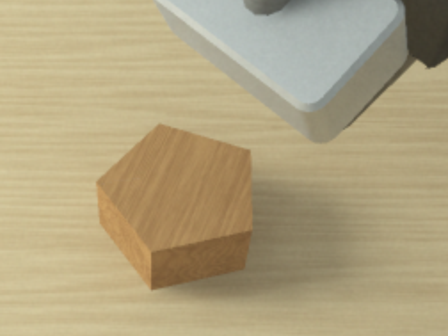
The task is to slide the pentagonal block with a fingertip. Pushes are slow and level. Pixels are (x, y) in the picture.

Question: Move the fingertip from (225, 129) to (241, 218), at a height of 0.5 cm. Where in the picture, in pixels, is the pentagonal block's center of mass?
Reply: (180, 207)

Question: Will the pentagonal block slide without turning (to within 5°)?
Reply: No
